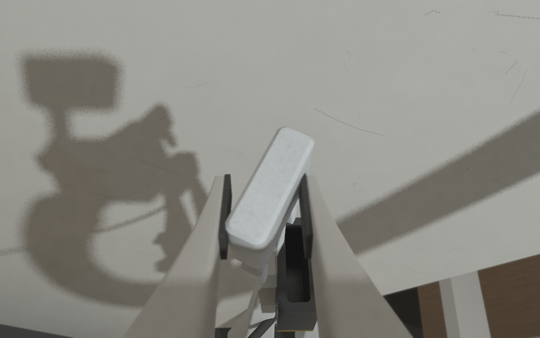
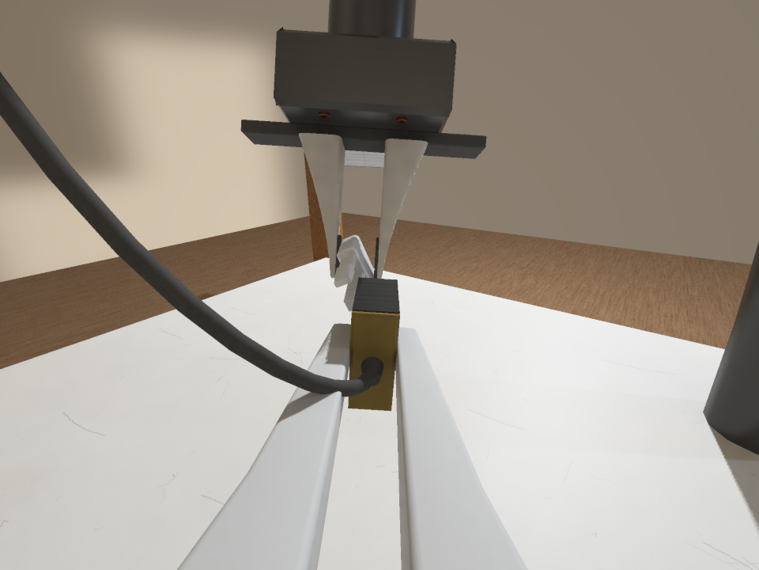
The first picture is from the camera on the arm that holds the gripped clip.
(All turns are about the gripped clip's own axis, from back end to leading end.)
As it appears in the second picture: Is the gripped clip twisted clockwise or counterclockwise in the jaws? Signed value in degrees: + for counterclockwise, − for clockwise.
26
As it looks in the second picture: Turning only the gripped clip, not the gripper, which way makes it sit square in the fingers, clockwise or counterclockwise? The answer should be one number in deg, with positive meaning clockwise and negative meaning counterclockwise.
26
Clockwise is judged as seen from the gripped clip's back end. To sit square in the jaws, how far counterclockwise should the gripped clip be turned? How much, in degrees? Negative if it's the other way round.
26
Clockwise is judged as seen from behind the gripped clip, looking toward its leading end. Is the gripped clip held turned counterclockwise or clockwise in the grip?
clockwise
